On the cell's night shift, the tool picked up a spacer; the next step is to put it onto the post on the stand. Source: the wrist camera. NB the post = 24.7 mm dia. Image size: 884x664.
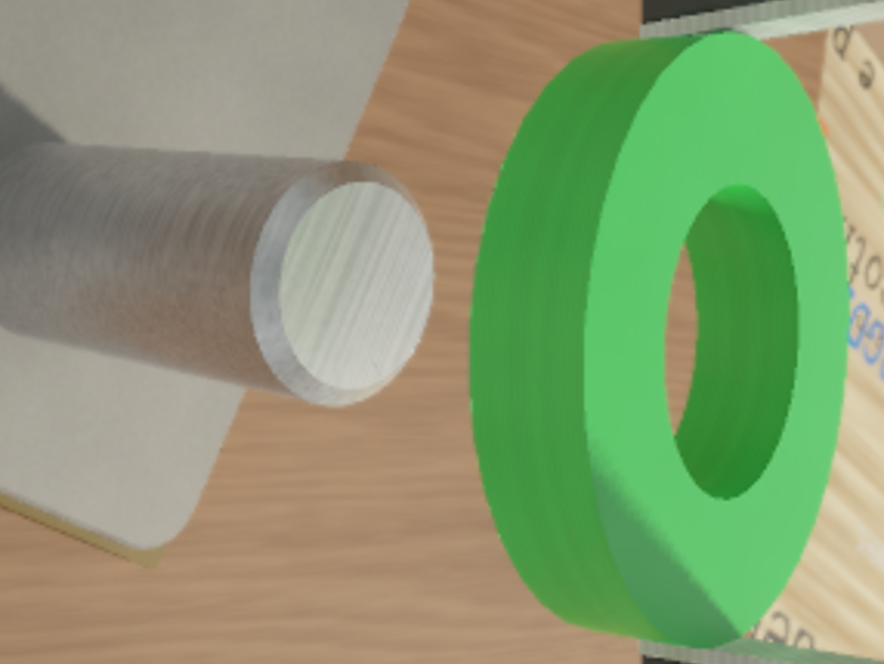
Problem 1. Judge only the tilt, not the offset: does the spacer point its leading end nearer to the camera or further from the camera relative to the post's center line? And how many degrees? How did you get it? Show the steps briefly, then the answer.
If it were straight, the spacer would be seen about 53° from end-on
It's seen about 62° from end-on
Its rear end leans 62 - 53 = 9° further from the camera, so its leading end points nearer to the camera
Answer: nearer, 9°

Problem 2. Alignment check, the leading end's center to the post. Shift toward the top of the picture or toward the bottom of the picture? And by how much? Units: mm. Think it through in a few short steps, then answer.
Leading end at (629, 336), post at (360, 286)
Gap along the axis ≈ 34.0 mm
Pushed straight on, it lands at (355, 296)
Its miss has a component of 10.4 px toward the bottom of the picture
Scale that way ≈ 10.11 px/mm
Offset = 10.4 / 10.11 = 1.0 mm
Answer: up, 1.0 mm

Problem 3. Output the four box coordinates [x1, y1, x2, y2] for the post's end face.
[280, 182, 432, 389]

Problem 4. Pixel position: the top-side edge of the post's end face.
(374, 183)

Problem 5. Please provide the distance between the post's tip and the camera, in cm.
15.9 cm

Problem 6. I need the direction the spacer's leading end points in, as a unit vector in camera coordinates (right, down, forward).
[-0.80, -0.05, 0.60]

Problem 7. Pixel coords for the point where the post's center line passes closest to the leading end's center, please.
(634, 325)

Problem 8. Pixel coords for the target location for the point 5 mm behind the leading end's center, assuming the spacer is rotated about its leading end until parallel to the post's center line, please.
(678, 344)

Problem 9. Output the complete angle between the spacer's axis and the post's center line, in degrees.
10°
